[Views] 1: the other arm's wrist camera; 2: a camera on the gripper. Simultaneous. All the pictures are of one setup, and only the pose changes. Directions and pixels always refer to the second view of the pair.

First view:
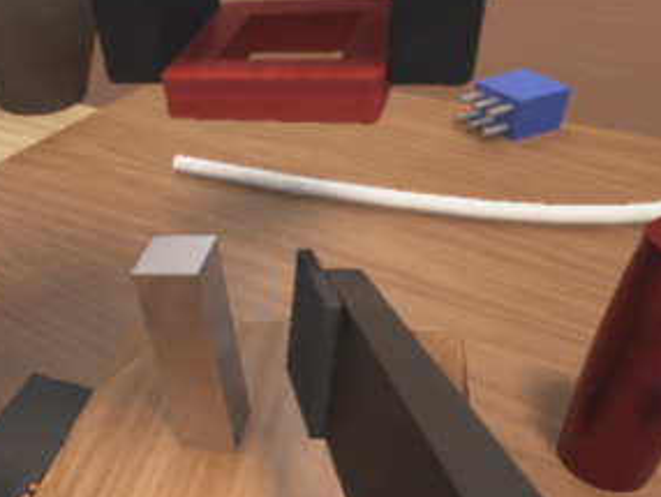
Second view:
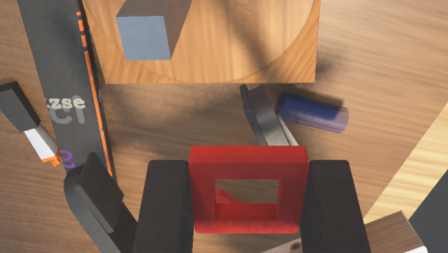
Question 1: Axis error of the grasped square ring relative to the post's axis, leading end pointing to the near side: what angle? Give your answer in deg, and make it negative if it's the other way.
2
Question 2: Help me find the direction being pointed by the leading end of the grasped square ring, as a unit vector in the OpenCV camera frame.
[0.00, -0.71, 0.70]
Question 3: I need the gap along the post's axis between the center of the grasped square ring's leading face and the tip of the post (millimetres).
34.3 mm

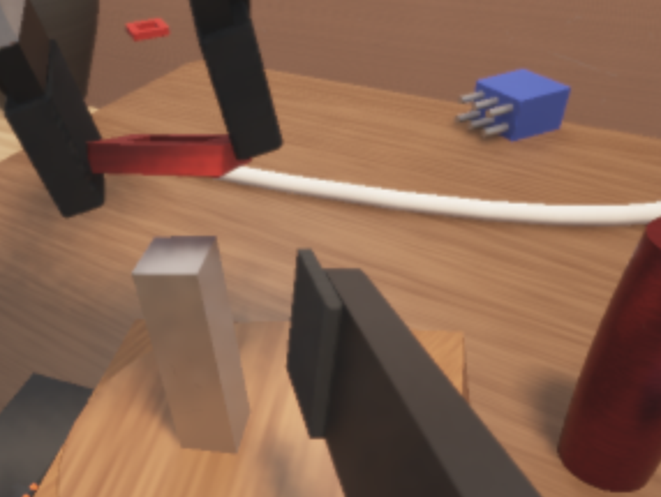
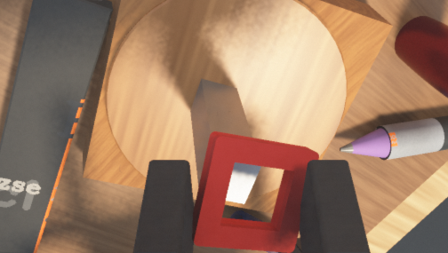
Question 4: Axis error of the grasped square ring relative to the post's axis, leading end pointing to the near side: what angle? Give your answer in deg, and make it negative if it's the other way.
-16
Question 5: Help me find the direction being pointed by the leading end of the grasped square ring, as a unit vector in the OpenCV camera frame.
[-0.31, -0.26, 0.91]
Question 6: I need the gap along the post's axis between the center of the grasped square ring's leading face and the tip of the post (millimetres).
12.8 mm
